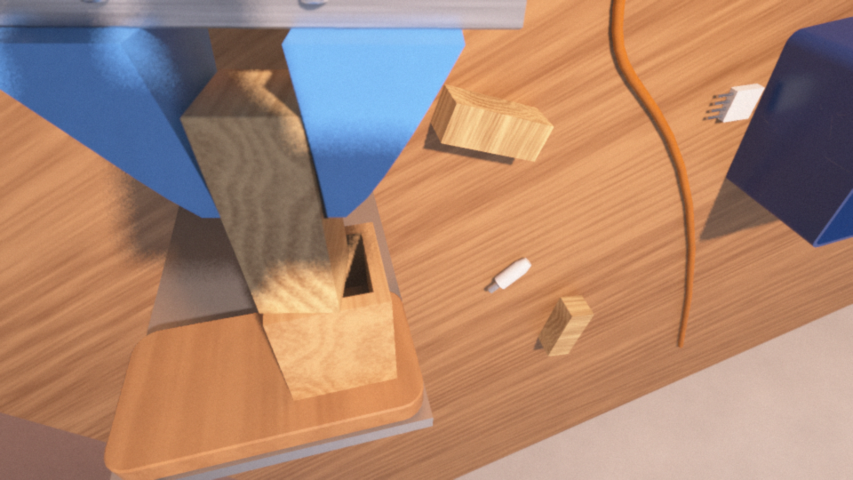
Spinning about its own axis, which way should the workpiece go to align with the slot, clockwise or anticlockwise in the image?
It should go anticlockwise.
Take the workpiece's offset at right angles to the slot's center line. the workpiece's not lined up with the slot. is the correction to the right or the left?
to the right
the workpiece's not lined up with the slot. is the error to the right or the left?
to the left
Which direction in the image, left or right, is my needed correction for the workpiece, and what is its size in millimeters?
Right, 5.9 mm
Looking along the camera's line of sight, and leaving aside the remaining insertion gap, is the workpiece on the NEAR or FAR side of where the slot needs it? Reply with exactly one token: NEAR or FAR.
NEAR
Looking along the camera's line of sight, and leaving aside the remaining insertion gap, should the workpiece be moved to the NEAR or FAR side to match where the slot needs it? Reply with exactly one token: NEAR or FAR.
FAR
